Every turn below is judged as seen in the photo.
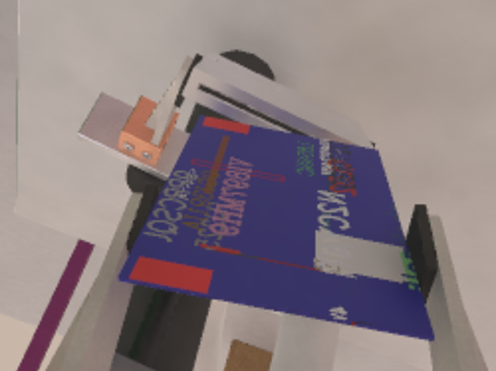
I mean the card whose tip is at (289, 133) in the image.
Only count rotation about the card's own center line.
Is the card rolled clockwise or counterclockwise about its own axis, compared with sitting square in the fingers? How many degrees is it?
Clockwise, 7.6°
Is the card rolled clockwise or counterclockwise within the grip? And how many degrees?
Clockwise, 7.6°
